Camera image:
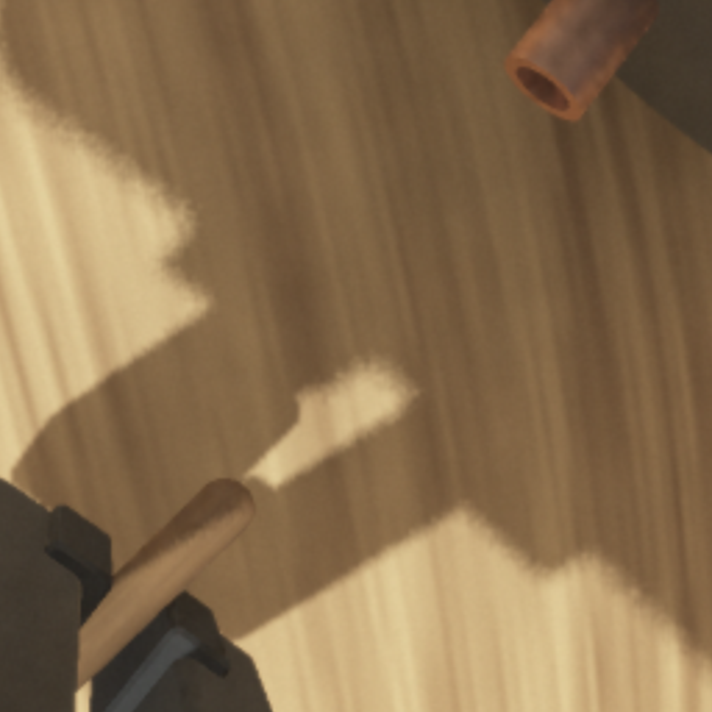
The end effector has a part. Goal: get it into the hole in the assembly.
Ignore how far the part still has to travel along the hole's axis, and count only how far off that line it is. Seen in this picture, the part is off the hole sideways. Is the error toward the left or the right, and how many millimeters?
Toward the right, 1 mm
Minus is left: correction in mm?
-1 mm
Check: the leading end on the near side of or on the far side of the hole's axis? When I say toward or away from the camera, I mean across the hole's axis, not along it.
Far side
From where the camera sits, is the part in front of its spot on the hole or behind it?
behind
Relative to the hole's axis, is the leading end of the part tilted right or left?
Right
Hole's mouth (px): [542, 88]
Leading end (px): [245, 487]
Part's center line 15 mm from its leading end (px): [126, 603]
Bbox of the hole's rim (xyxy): [516, 66, 569, 110]
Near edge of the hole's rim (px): [549, 79]
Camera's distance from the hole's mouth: 10.2 cm
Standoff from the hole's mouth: 45 mm
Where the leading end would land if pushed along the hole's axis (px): [546, 103]
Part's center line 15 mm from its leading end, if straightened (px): [142, 617]
